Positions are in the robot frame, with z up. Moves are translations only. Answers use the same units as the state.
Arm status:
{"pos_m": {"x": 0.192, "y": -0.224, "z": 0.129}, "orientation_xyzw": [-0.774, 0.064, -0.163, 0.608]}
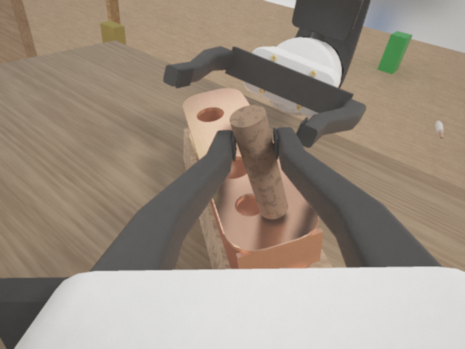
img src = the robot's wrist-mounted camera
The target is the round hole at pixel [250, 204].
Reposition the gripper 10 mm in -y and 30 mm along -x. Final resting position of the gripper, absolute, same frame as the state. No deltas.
{"x": 0.162, "y": -0.234, "z": 0.129}
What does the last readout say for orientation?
[-0.774, 0.064, -0.163, 0.608]
